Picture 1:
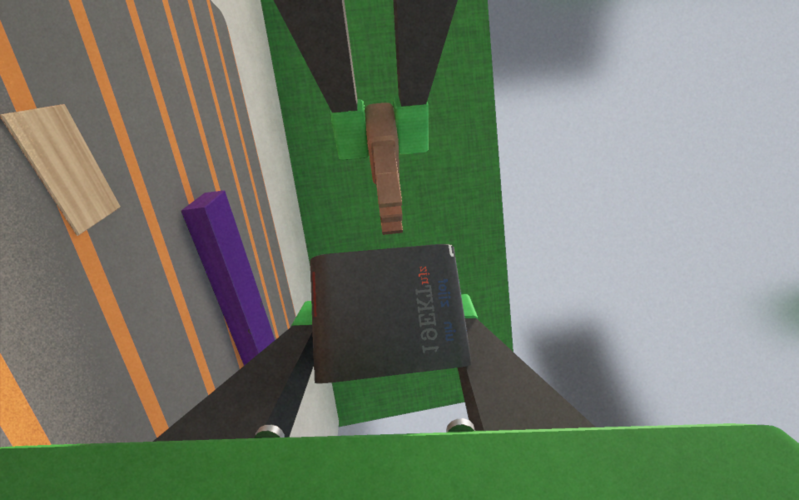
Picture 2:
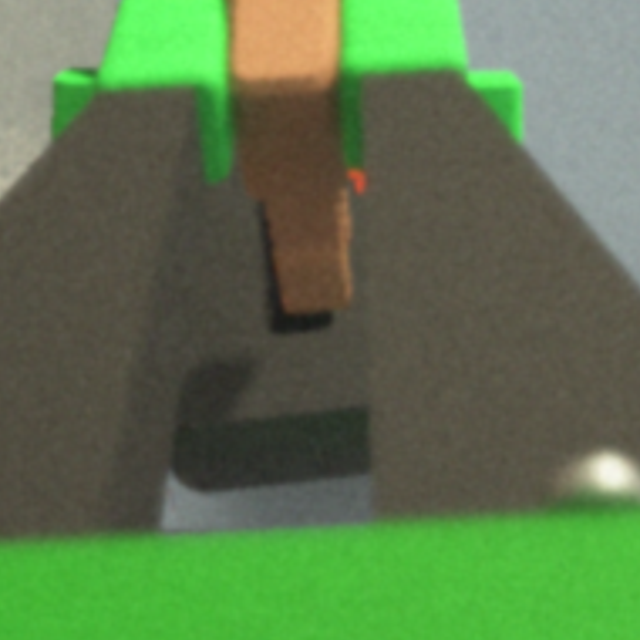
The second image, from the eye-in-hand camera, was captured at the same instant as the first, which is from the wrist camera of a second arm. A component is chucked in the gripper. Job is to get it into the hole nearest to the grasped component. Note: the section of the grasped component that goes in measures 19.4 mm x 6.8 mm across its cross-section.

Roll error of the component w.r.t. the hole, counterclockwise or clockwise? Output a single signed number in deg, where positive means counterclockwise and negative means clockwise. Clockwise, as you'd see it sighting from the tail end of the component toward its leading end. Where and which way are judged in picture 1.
-3

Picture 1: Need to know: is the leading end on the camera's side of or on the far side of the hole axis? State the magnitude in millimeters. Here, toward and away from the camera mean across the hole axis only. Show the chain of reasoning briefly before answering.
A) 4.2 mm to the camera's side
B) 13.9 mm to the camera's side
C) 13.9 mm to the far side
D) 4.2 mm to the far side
Picture 1: leading end at [391, 219], hole at [384, 264]
Picture 2: leading end at [317, 236], hole at [293, 244]
Let g be the gap along the axis, d the offset away from picture 1's camera, and s the offset to the right in picture 1
s ≈ 3.6 mm
In picture 1 it looks 13.7 mm out along the axis: 0.97 g - 0.22 d = 13.7
In picture 2 it looks 0.2 mm out along the axis: 0.36 g + 0.91 d - 0.19 s = 0.2
Solving: g = 13.2 mm, d = -4.2 mm
Final answer: A

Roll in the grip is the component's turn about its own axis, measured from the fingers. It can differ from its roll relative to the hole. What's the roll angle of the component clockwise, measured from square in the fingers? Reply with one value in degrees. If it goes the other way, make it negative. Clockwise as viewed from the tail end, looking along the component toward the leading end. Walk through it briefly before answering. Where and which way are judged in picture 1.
Across its leading end, its midline runs from [380, 220] to [402, 218]
Square in the fingers, that would run from [380, 220] to [402, 218]
So it's rolled about 0°
Final answer: 0

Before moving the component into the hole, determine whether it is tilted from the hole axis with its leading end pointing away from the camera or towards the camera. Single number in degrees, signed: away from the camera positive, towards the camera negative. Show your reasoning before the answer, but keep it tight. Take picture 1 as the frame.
Leading end at [391, 219]
30 mm back along its center line: [382, 148]
If it were straight, that would be at [382, 135]
The difference has a component of 10.9 px away from the camera
At about 1.68 px/mm, that's 10.9 / 1.68 = 6.5 mm
Its tail end leans asin(6.5 / 30) = 13° that way, so its leading end points towards the camera
Final answer: -13

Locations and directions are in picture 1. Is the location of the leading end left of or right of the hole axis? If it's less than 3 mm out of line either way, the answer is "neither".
Right

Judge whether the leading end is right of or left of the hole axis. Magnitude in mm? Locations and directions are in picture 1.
Right, 3.6 mm

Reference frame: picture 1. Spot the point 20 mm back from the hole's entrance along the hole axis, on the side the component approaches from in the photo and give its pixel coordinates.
[378, 205]

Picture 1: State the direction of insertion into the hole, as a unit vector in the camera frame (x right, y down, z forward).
[0.11, 0.96, -0.26]

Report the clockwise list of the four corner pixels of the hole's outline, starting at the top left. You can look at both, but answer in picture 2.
[255, 166], [319, 158], [334, 329], [265, 337]

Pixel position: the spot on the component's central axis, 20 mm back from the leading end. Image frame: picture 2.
[300, 119]

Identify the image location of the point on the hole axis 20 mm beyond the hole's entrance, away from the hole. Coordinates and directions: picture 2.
[277, 174]

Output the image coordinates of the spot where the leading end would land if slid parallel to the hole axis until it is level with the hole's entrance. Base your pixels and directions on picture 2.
[325, 278]

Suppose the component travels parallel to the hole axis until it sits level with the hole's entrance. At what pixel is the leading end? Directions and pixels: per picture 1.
[395, 260]
